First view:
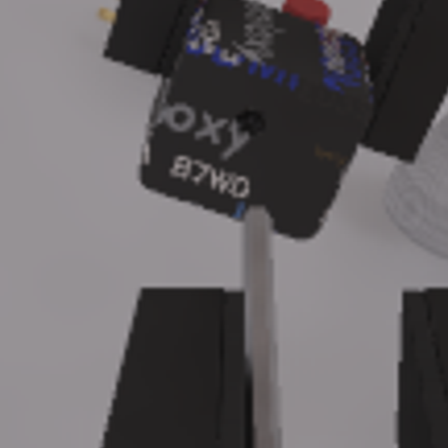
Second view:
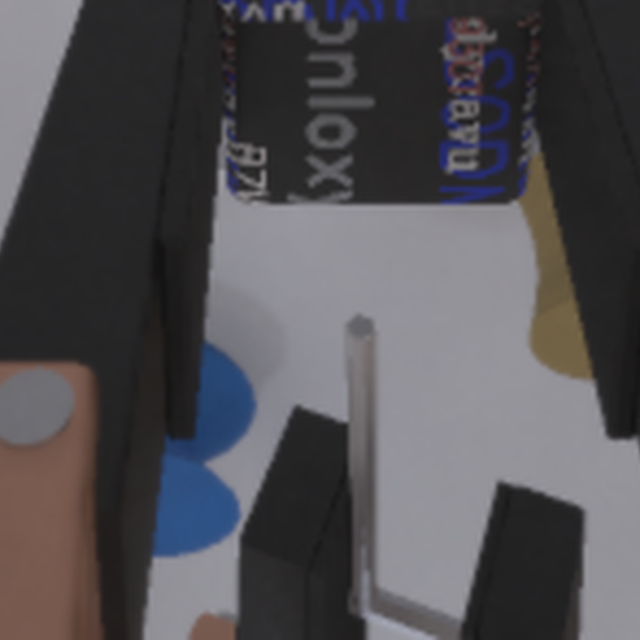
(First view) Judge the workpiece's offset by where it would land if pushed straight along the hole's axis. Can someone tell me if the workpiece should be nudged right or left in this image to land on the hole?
It should be nudged left.
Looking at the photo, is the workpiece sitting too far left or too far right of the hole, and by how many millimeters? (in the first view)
Too far right, 1.2 mm
